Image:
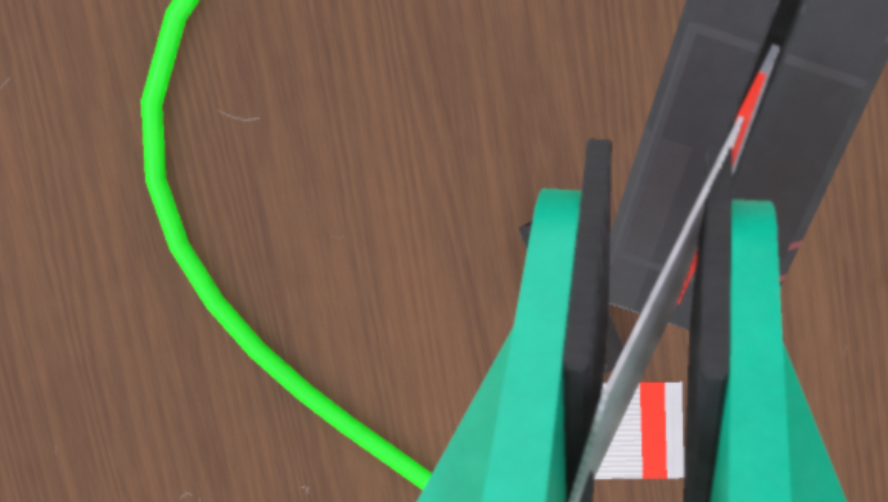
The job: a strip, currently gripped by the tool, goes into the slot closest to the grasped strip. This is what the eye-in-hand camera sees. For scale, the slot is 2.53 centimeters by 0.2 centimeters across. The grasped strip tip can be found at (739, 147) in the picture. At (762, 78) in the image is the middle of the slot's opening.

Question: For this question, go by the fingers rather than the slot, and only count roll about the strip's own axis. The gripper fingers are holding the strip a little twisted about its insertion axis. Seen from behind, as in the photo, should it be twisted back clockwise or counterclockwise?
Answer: Counterclockwise
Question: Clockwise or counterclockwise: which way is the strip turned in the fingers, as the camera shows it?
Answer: clockwise
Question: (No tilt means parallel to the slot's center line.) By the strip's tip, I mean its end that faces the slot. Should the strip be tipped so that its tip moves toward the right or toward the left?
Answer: Its tip should move toward the left.
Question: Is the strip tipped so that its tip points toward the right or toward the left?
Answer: Its tip points toward the right.
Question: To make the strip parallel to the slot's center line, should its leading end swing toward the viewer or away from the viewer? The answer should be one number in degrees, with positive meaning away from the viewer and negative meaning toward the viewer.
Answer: 8
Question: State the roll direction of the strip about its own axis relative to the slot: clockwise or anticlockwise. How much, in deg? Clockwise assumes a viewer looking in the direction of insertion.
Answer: Anticlockwise, 1°
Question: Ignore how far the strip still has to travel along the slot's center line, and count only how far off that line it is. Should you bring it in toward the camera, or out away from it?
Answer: In toward the camera
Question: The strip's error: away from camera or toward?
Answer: Away from the camera.
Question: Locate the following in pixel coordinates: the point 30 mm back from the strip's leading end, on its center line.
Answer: (625, 384)
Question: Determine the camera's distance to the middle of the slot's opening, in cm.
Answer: 11.5 cm
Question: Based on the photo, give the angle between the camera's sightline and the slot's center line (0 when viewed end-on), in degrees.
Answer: 30°
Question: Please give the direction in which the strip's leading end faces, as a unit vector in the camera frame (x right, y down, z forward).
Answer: [0.36, -0.72, 0.59]
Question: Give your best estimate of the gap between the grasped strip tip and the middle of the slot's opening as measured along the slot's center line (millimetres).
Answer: 1.9 mm
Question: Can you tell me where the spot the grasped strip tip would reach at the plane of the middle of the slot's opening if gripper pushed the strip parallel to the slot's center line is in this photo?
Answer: (742, 136)
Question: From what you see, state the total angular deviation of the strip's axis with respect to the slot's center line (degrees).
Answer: 12°
